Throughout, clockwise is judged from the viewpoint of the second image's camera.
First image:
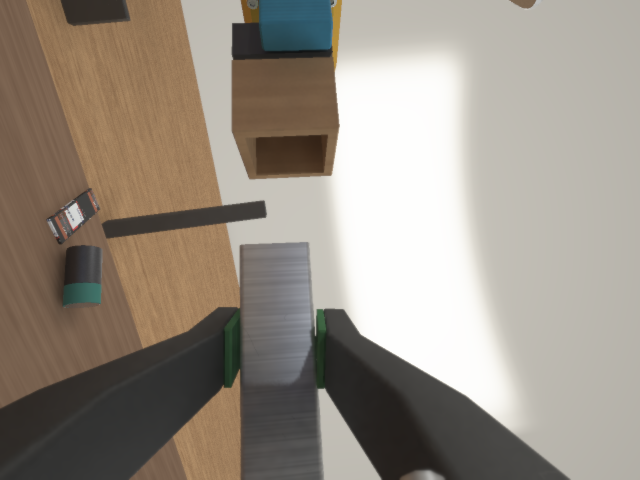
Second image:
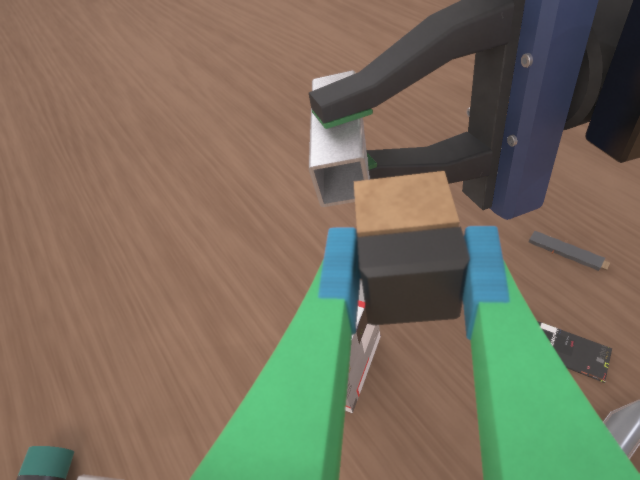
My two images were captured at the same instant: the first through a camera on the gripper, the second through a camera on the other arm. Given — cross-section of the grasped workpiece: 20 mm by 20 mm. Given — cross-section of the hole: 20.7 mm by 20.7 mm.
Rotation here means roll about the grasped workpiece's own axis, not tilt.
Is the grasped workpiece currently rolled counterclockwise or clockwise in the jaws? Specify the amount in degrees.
counterclockwise, 4.1°
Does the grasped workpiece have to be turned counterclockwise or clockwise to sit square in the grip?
clockwise
